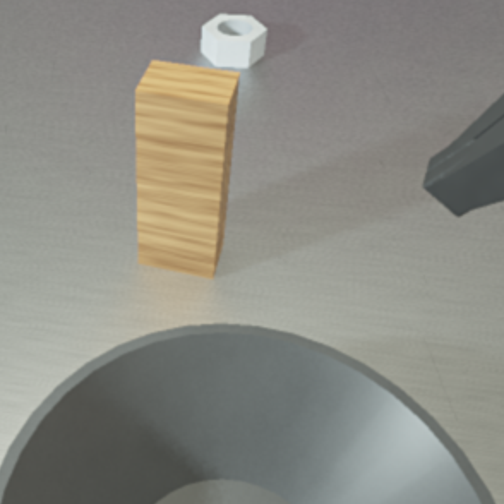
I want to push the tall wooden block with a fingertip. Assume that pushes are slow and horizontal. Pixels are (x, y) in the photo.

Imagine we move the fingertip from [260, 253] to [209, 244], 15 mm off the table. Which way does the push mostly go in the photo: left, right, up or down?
left

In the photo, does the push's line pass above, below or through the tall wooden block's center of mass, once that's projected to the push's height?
Below it

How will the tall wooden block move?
It slides, and turns clockwise by about 10° (seen from above).
